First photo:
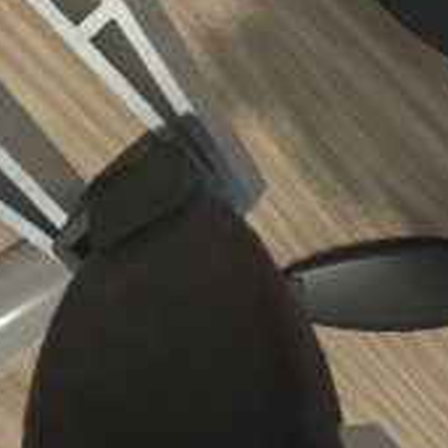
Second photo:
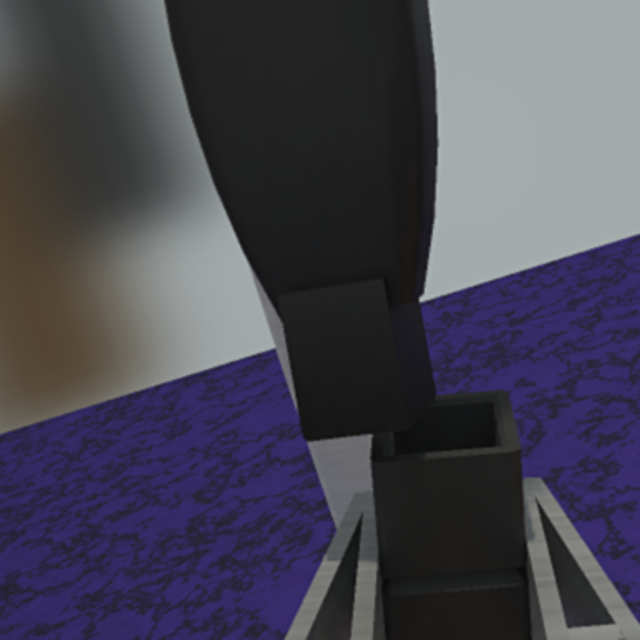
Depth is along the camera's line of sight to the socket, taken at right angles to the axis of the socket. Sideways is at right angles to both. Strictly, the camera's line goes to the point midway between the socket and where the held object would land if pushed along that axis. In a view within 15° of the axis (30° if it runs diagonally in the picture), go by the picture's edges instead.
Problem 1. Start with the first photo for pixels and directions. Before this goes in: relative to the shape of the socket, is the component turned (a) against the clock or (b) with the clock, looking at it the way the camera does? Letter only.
b

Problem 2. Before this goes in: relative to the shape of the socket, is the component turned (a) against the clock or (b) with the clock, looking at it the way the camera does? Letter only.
b

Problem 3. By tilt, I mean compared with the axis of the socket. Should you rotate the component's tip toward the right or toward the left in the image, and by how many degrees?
Toward the right, 12°

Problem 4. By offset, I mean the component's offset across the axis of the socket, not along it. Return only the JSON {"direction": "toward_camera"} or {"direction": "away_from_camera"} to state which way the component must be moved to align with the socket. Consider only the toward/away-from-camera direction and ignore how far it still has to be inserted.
{"direction": "away_from_camera"}

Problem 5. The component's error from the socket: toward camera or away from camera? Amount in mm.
Toward camera, 8.1 mm.
